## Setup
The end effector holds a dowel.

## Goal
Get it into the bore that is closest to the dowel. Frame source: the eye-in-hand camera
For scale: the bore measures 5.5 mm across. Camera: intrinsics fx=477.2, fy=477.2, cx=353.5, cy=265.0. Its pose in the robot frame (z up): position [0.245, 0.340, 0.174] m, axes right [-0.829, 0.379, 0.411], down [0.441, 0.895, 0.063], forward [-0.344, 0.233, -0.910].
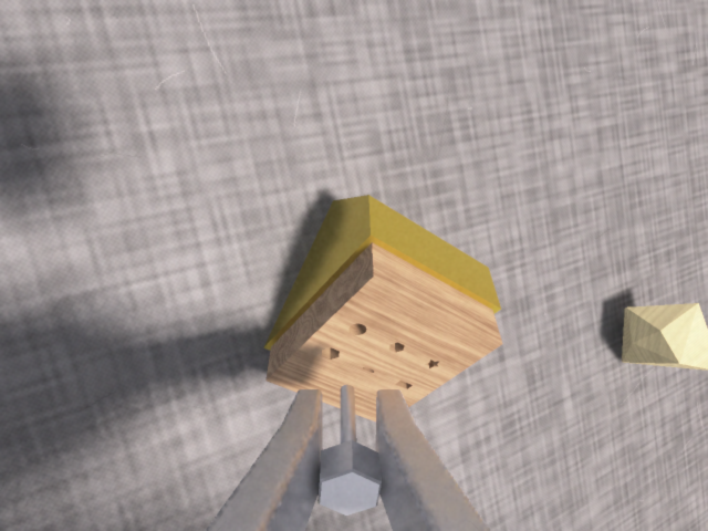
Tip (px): (347, 390)
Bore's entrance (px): (357, 329)
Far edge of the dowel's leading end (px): (347, 395)
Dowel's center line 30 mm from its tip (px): (349, 483)
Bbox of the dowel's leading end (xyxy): [340, 384, 354, 395]
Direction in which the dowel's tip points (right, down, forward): [-0.03, -0.47, 0.88]
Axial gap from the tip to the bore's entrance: 21 mm
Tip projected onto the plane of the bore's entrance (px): (347, 332)
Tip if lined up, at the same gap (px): (358, 386)
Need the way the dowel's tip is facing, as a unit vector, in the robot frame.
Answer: [-0.49, -0.22, -0.84]
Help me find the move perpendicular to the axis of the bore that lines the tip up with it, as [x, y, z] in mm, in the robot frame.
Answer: [-2.7, -0.2, 2.2]
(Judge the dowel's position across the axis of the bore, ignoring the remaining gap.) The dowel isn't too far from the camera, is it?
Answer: Yes, it is.
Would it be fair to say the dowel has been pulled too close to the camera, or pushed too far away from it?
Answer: pushed
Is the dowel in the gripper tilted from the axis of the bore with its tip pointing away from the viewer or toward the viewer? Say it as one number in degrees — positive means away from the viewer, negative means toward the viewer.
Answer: 14.9
